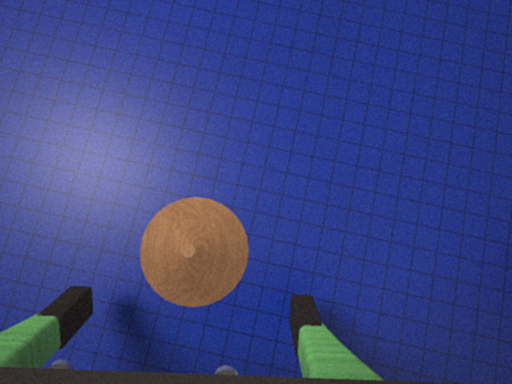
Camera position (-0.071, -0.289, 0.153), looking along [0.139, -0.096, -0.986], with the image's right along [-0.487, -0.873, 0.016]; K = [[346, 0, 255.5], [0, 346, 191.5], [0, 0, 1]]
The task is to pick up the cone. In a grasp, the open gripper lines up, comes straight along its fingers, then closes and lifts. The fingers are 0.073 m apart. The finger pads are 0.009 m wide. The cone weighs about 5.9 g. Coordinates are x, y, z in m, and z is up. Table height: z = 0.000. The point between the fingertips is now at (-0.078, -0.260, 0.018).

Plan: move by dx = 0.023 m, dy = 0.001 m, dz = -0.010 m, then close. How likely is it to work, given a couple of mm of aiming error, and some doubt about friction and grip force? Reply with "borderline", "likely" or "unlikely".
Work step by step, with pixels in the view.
Open fingertips: (79, 248) and (257, 254)
Their height above the table: 0.008 m
Way in: clear.
The fingers overlap it by 0.007 m from their tips.
They meet a corner or a slope.
That's too steep for friction to hold.
Answer: unlikely
